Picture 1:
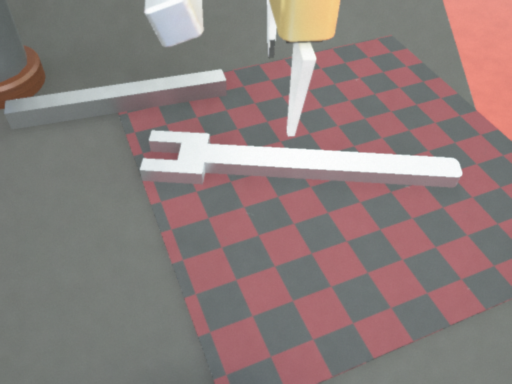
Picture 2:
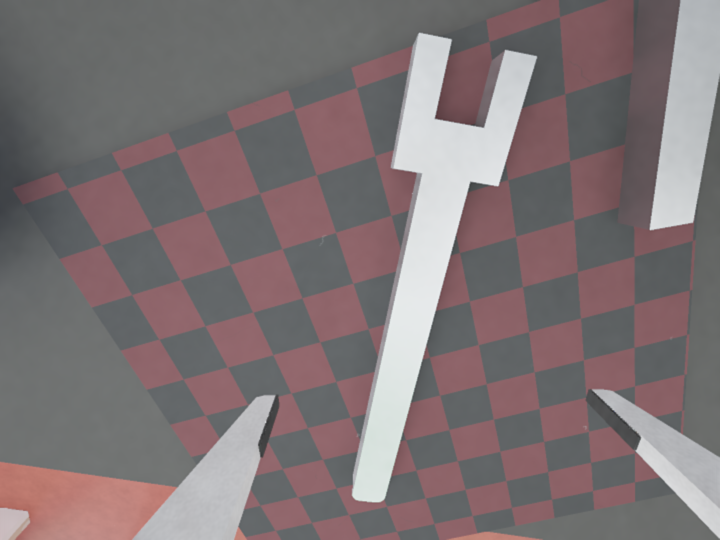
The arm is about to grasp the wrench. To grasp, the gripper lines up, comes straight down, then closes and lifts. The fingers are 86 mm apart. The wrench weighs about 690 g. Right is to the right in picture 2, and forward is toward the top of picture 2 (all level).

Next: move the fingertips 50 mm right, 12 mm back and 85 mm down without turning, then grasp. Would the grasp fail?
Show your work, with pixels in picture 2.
Open fingertips: (407, 305) and (559, 302)
Their height above the table: 3 mm
Way in: a finger hits the wrench at (409, 309).
Answer: Yes
